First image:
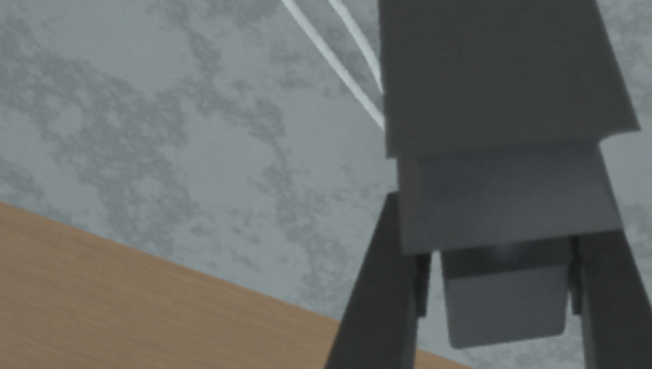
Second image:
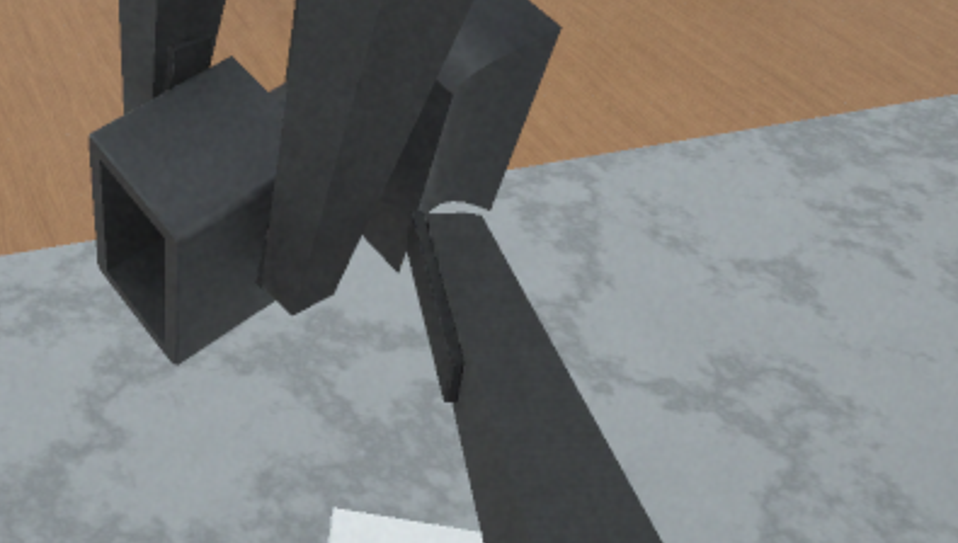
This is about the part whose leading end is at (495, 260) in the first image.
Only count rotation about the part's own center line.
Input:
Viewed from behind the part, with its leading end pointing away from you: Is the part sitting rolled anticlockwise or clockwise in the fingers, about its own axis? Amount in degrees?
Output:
anticlockwise, 8°
